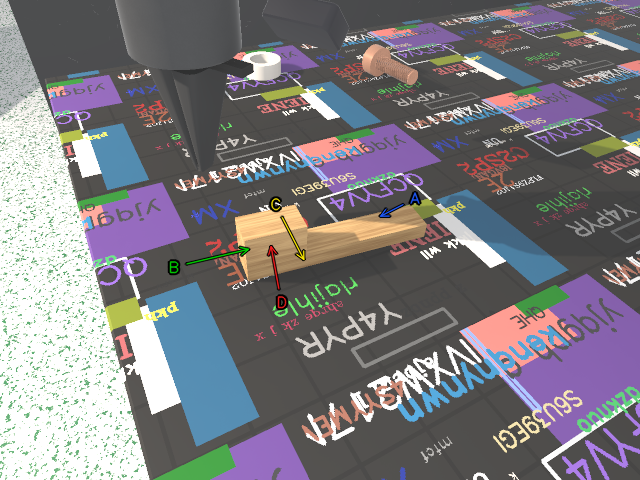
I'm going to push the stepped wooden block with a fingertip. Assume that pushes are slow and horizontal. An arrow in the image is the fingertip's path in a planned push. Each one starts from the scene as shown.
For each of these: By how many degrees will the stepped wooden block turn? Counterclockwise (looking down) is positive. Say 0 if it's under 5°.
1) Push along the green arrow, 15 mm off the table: 0
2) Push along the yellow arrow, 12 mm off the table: 27
